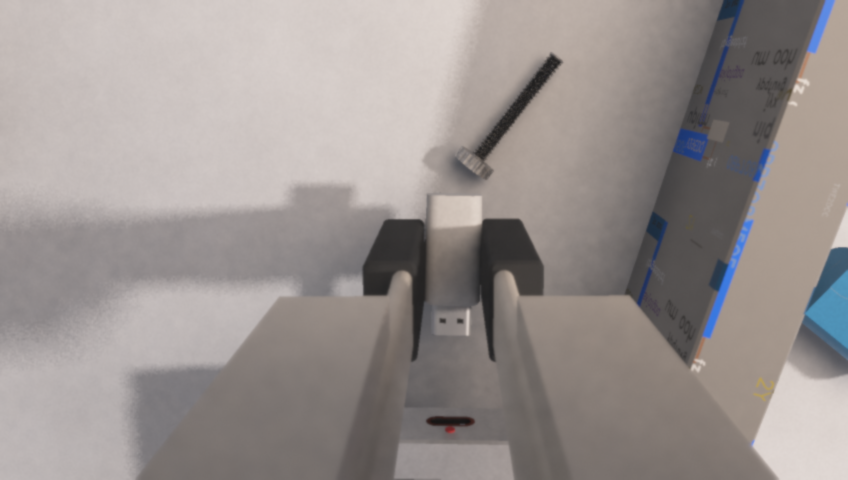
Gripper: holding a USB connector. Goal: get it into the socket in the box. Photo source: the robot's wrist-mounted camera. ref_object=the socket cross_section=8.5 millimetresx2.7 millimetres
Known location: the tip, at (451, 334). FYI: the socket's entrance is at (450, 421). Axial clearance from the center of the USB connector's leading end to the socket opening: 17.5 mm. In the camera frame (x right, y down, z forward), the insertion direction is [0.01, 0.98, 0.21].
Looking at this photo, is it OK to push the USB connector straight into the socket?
Not yet. Tilt the USB connector's tail end 4° toward the camera, pivoting on its tip. Shift the USB connector 4.3 mm toward the camera. Then slide it straight in.
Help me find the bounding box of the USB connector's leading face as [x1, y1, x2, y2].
[431, 332, 470, 336]
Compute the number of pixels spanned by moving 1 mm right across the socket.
4.8
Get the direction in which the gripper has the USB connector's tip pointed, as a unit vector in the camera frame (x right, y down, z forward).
[-0.02, 0.99, 0.15]
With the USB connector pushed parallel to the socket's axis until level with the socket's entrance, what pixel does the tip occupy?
(451, 412)
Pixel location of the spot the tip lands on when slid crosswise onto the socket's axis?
(450, 342)
